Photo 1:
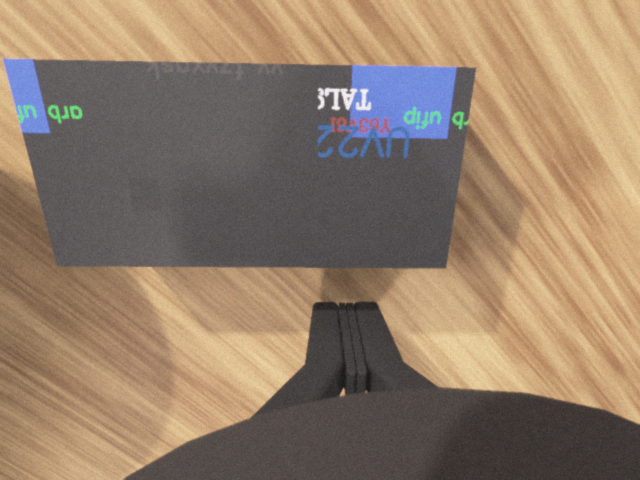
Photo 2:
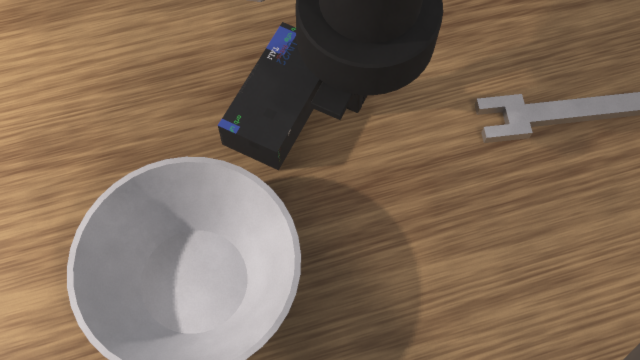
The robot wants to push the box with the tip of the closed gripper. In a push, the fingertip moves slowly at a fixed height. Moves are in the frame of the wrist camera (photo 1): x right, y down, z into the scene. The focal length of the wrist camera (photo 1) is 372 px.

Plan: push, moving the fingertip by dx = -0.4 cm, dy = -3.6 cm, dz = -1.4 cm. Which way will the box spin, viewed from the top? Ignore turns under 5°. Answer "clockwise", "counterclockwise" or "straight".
counterclockwise
